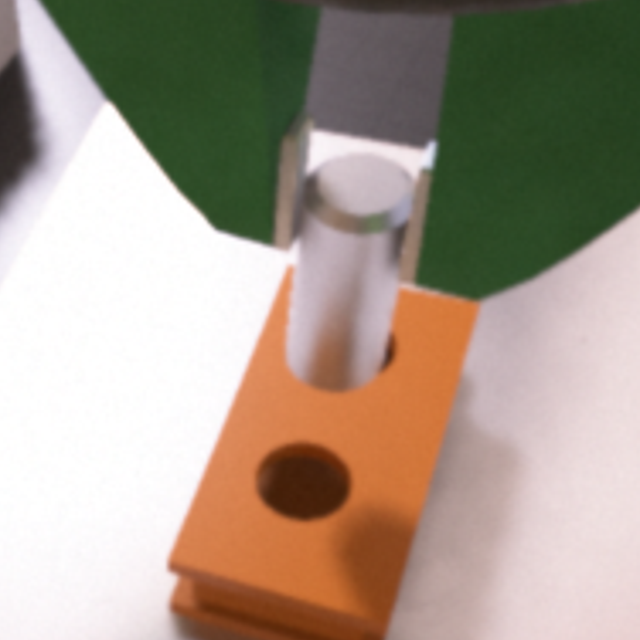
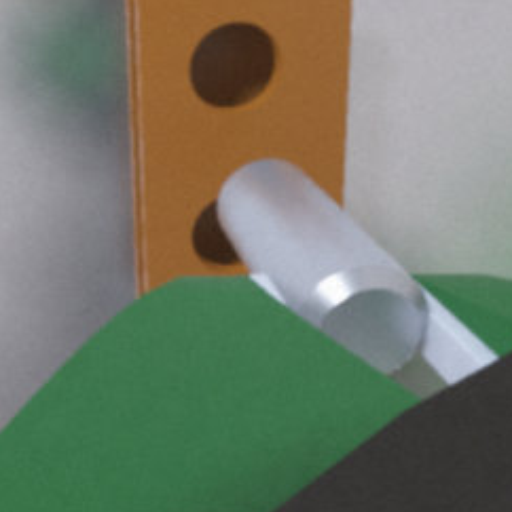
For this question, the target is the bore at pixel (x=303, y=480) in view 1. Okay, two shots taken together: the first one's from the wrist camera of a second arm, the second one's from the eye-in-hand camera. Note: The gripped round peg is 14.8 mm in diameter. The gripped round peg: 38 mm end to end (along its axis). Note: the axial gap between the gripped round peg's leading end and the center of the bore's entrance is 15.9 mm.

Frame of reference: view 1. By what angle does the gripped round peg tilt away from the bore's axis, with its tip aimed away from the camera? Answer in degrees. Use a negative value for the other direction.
3

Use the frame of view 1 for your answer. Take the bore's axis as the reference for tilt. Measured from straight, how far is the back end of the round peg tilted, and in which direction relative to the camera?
3°, toward the camera

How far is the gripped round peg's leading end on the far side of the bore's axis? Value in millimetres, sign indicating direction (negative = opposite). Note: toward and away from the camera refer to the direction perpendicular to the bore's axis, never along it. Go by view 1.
12.3

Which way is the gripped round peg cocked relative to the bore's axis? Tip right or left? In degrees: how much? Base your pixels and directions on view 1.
Left, 1°

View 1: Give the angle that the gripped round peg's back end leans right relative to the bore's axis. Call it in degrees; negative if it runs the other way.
1

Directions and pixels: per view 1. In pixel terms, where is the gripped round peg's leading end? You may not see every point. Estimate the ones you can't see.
(333, 360)

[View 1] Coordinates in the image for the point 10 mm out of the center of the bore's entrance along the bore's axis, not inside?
(307, 444)

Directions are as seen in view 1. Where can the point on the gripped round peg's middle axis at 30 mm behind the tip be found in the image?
(355, 224)

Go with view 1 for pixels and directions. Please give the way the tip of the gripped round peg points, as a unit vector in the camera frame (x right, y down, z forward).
[0.09, 0.51, 0.85]

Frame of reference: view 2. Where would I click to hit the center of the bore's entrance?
(235, 234)

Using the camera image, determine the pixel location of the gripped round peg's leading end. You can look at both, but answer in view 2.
(262, 200)

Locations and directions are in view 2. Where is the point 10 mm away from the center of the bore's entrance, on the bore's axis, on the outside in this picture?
(250, 258)

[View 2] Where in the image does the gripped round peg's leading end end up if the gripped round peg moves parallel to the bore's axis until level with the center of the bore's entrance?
(235, 168)

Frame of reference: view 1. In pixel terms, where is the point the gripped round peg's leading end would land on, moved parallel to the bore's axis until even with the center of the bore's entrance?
(324, 422)

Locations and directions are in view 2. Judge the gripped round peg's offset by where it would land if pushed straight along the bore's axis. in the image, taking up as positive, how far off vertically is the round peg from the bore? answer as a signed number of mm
+12.4 mm

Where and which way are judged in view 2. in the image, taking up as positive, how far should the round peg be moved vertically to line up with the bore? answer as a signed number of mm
-12.4 mm

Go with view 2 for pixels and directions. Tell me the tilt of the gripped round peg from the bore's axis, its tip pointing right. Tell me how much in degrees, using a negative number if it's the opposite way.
-1
